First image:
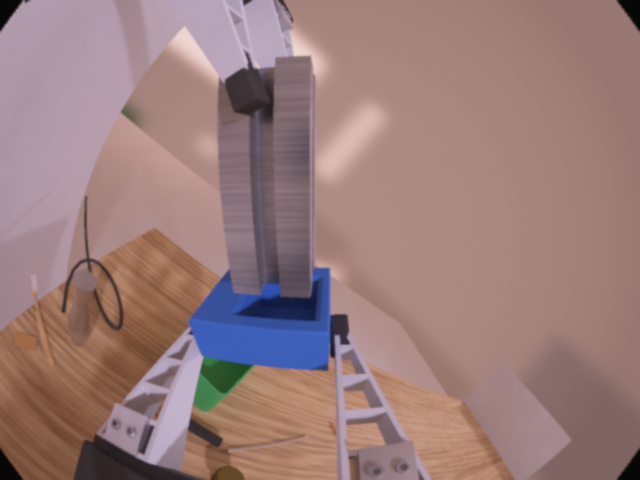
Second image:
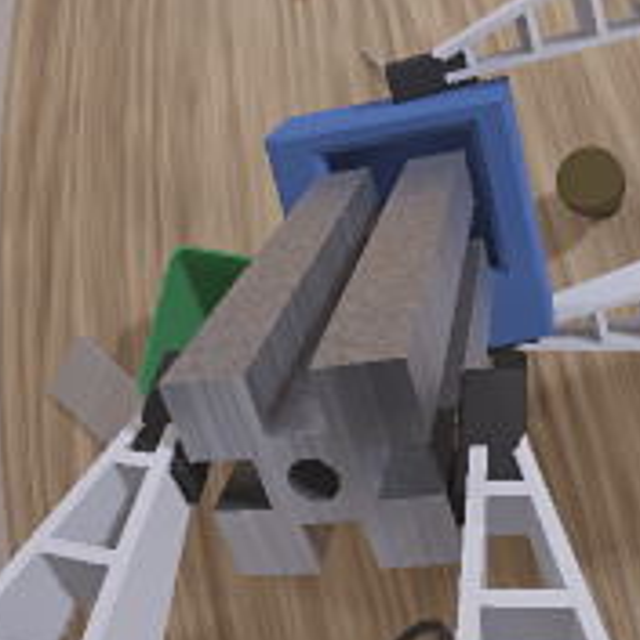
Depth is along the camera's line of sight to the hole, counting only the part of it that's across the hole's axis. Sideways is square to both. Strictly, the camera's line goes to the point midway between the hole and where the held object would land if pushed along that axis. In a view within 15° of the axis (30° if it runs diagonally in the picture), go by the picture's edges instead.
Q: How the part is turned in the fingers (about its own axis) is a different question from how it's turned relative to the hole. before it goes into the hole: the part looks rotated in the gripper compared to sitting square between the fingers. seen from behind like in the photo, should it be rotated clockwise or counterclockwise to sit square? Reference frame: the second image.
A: clockwise
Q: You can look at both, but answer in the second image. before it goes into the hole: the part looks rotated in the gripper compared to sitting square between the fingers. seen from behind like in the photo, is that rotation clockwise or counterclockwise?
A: counterclockwise
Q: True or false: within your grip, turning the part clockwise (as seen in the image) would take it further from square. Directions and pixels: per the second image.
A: False
